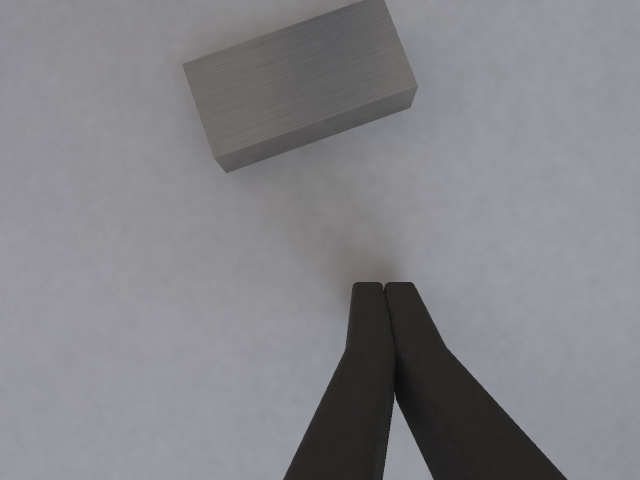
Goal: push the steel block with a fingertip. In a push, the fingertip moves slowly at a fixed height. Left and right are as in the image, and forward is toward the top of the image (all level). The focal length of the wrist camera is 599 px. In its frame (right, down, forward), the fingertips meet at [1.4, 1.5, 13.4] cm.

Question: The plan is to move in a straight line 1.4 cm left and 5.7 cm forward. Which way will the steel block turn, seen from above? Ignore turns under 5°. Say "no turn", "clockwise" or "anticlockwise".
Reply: anticlockwise
